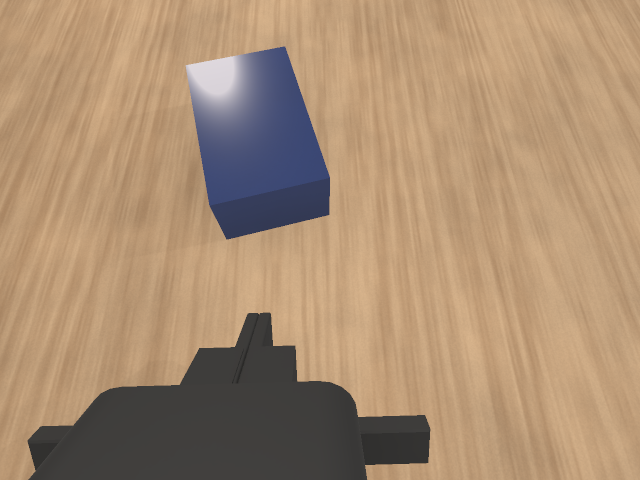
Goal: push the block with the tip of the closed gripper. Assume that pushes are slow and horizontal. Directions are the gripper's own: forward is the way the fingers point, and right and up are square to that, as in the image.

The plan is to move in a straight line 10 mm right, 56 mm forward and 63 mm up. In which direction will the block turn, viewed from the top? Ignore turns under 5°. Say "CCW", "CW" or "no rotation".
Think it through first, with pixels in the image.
The push goes from (261, 338) to (287, 166).
In the image, it goes mostly up.
The center of mass is at (256, 139). Projected to the push's height, it's at (255, 131).
The push's line passes right of the center of mass.
Pushing up, right of the center of mass, turns it counterclockwise.
Answer: CCW

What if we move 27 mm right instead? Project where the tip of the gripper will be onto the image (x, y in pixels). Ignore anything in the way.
(327, 336)

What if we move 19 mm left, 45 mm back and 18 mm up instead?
(167, 363)
